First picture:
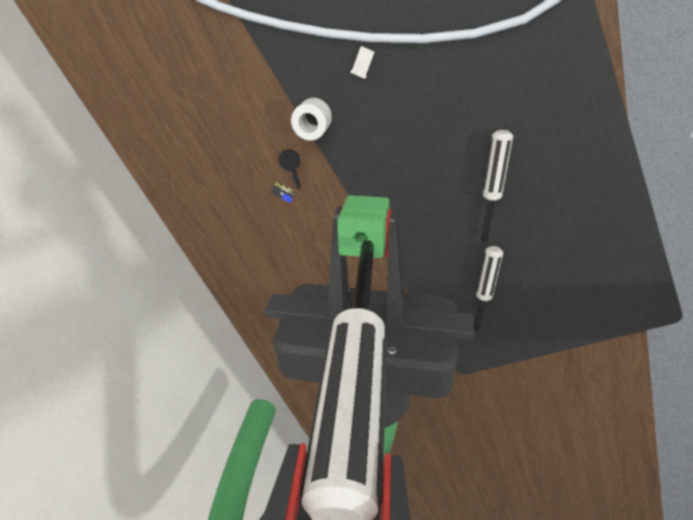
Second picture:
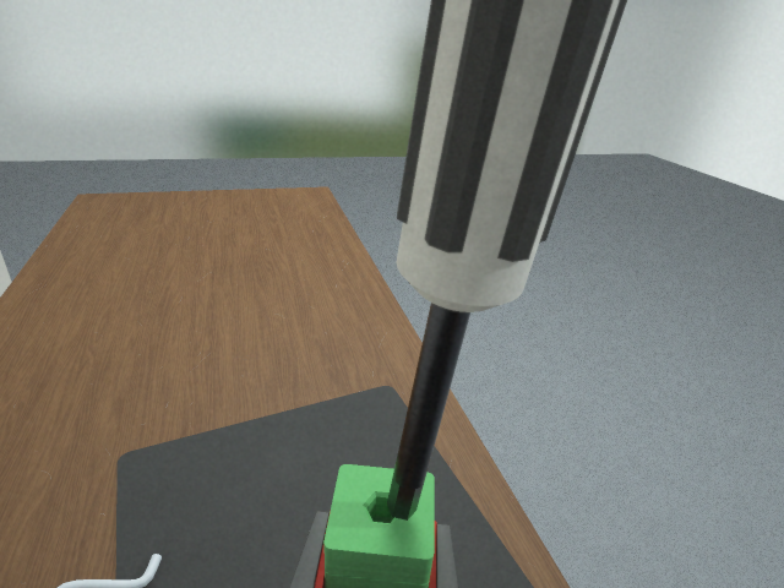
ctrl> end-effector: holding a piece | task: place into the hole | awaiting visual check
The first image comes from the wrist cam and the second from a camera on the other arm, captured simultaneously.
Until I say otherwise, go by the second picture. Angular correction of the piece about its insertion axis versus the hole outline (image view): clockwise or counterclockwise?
counterclockwise
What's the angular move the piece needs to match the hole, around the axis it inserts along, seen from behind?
4 degrees counterclockwise
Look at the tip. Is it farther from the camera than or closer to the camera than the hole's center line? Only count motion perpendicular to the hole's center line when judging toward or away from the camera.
Closer
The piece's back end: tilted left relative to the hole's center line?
No
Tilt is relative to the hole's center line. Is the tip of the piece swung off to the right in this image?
No.
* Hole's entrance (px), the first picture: x=360, y=238
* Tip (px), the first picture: x=367, y=244
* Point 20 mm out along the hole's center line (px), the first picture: x=353, y=263
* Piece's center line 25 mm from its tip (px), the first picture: x=364, y=277
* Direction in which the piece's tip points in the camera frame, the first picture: [0.10, -0.57, 0.81]
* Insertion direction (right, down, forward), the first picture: [0.19, -0.57, 0.80]
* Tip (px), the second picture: x=401, y=508
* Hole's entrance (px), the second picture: x=383, y=507
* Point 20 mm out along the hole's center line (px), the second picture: x=388, y=439
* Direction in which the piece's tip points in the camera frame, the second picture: [-0.14, 0.85, 0.51]
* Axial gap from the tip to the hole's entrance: 2.3 mm
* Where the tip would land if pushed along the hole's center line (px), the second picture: x=400, y=515
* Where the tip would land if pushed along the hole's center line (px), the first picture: x=368, y=241
